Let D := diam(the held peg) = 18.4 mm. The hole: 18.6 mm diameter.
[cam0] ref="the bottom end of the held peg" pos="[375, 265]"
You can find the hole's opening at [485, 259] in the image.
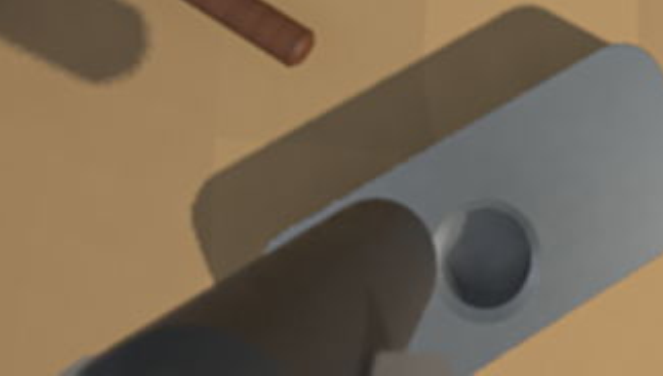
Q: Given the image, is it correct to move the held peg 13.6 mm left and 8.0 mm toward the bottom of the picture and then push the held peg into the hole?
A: Not yet. That move goes the wrong way. Move the held peg 13.6 mm right and 8.0 mm toward the bottom of the picture. Then push it straight in.
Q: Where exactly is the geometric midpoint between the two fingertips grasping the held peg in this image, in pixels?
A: [272, 372]
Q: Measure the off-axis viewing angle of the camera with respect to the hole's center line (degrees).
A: 11
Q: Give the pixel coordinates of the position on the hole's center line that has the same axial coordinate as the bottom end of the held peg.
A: [469, 328]
